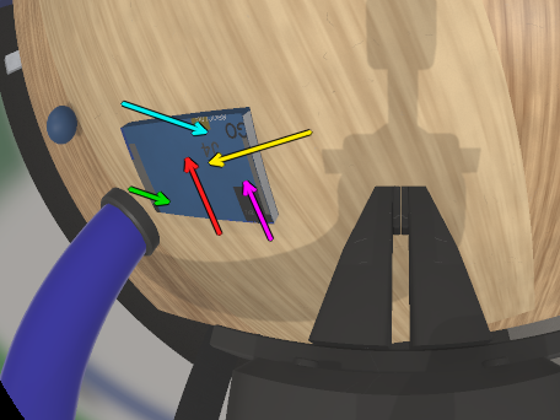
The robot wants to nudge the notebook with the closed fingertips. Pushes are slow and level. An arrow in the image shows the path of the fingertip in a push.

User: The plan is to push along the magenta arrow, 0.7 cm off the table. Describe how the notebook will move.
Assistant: It slides, and turns counterclockwise by about 20° (seen from above).

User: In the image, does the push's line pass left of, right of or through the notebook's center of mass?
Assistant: Right of it

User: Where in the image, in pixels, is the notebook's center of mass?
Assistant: (189, 170)

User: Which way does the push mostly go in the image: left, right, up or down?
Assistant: up

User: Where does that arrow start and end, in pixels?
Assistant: From (270, 238) to (246, 183)
